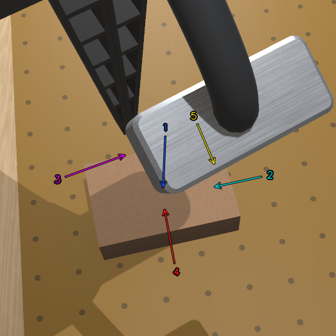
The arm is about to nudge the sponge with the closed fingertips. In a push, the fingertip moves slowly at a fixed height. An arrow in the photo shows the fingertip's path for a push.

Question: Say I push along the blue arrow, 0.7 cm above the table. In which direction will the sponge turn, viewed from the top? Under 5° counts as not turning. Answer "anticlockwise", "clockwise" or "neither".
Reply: neither
